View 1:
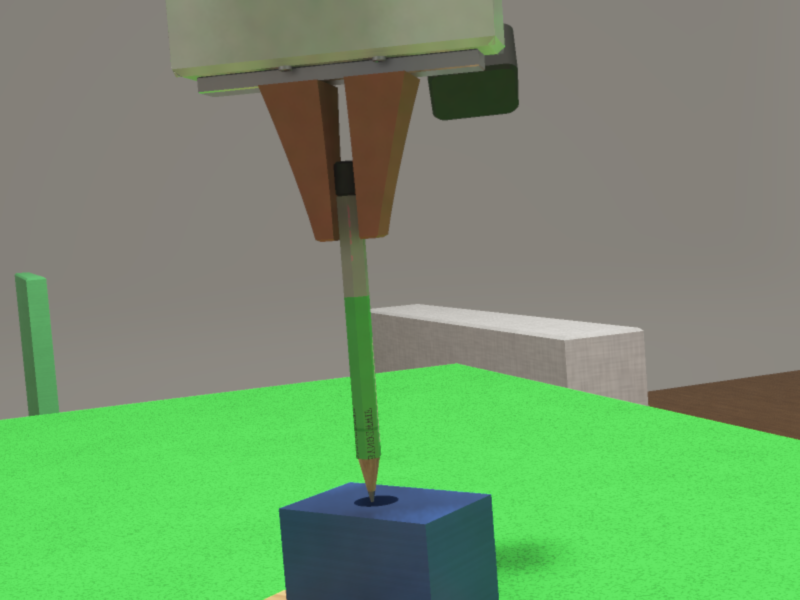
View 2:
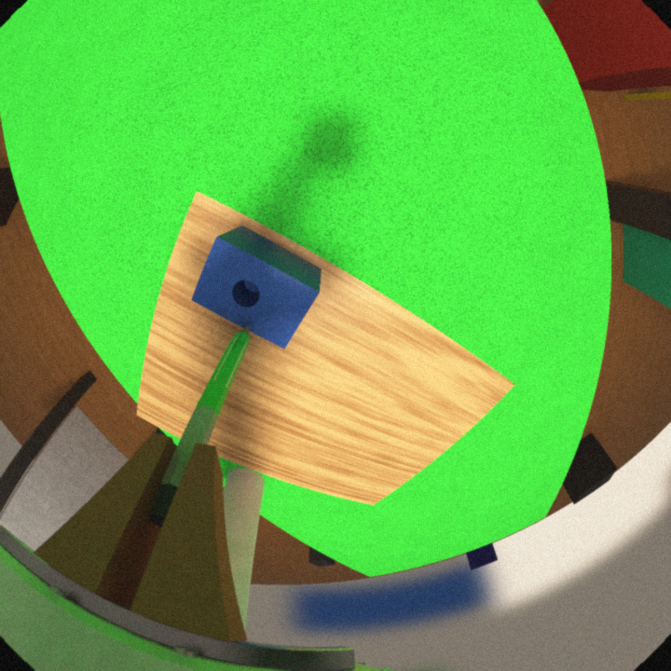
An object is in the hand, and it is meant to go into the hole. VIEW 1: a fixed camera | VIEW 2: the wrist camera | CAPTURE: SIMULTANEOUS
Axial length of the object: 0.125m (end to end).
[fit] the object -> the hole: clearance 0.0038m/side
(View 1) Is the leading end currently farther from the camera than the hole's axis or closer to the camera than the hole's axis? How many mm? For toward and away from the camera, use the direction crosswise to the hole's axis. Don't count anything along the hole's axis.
Closer, 18.8 mm
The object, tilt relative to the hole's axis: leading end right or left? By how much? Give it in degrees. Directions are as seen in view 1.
0 degrees
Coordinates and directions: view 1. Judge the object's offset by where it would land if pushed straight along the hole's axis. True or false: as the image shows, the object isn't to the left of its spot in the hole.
False
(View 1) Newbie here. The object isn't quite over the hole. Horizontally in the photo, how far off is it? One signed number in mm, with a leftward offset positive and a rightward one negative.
+1.5 mm
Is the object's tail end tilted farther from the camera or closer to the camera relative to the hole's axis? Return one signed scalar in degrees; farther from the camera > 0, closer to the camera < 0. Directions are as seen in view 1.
0
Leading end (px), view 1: x=372, y=501
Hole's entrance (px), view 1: x=376, y=500
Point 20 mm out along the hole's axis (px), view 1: x=372, y=449
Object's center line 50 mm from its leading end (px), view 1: x=362, y=367
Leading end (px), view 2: x=248, y=325
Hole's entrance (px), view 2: x=245, y=293
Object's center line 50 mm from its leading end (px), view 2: x=224, y=374
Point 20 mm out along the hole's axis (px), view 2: x=236, y=307
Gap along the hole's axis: 4.4 mm
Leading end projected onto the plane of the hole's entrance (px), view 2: x=250, y=322
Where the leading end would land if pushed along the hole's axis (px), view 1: x=373, y=513
